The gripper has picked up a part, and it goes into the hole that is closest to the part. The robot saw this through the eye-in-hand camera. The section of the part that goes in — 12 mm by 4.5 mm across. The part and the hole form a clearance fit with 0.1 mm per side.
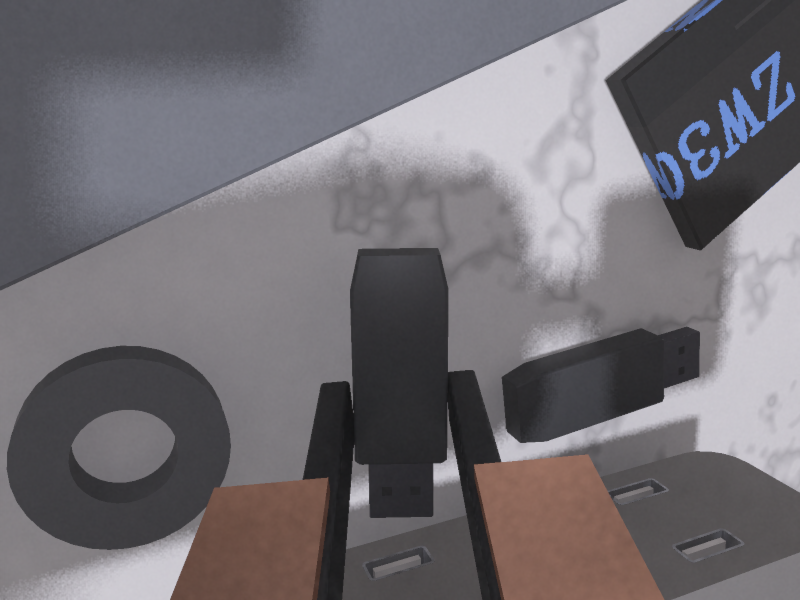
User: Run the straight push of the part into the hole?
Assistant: No. Swing the part's back end 3° to the left and 2° toward the viewer, pivoting on its tip. Turn it 20° anticlockwise, as seen from its back end. Shift the part 1.1 mm to the left and 1.2 mm toward the viewer. Then guide it straight in.
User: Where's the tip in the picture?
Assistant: (401, 511)
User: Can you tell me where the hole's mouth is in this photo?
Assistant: (398, 562)
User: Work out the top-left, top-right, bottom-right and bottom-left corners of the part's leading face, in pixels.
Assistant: (370, 505), (431, 504), (433, 517), (369, 518)
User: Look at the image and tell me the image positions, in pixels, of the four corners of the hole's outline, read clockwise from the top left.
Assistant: (364, 564), (422, 547), (432, 561), (372, 579)
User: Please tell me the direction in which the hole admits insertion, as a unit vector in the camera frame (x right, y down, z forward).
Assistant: [0.05, 0.95, 0.30]
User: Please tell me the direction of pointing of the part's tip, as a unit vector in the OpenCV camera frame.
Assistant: [0.01, 0.97, 0.26]
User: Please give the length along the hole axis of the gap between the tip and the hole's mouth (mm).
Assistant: 10.6
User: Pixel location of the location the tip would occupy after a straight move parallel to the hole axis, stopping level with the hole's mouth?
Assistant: (404, 558)
